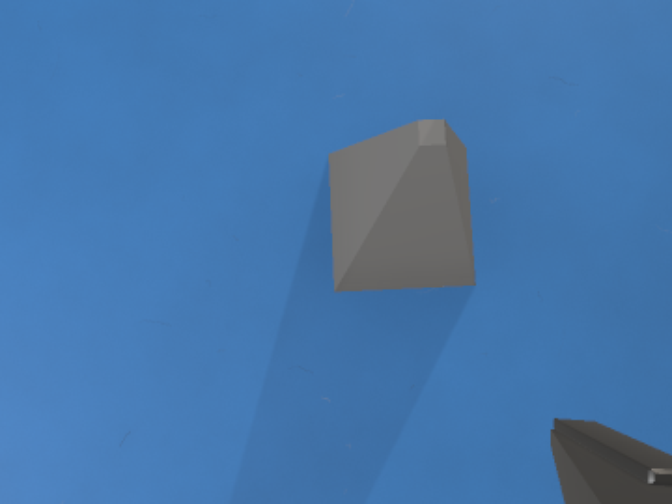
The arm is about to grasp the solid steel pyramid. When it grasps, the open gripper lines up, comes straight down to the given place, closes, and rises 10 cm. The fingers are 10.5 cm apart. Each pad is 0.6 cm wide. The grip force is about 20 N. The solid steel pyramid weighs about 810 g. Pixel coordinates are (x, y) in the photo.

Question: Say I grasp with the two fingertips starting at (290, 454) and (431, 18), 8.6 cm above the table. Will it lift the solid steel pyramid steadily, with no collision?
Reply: No.
